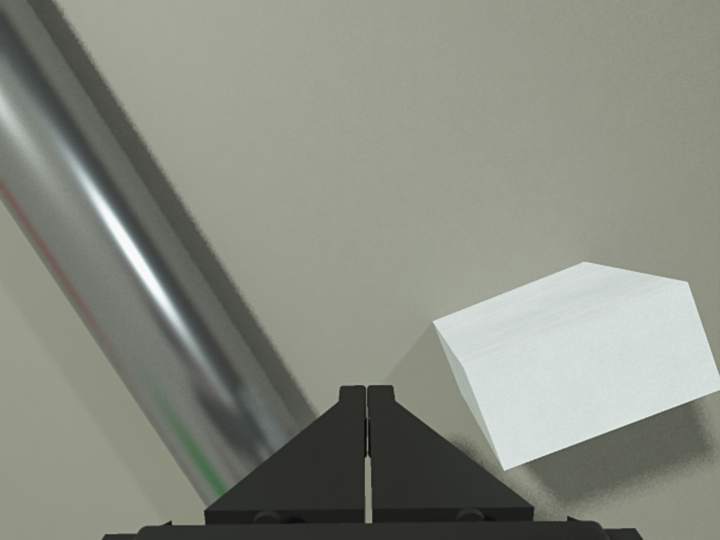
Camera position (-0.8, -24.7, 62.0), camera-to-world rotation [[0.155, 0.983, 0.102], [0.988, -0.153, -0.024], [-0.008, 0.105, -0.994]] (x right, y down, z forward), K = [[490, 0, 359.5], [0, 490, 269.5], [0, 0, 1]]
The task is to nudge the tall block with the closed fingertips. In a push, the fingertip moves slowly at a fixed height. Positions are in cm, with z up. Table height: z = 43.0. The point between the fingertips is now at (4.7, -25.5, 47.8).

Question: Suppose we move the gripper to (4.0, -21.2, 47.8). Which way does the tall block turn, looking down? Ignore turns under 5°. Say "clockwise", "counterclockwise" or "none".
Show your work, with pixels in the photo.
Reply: The push goes from (366, 403) to (507, 359).
In the photo, it goes mostly right.
The center of mass is at (551, 348). Projected to the push's height, it's at (574, 364).
The push's line passes above the center of mass.
Pushing right, above the center of mass, turns it clockwise.
Answer: clockwise

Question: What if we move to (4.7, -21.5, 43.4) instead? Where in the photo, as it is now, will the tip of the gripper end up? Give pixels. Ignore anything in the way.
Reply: (467, 345)

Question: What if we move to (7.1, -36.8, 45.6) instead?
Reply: (62, 490)
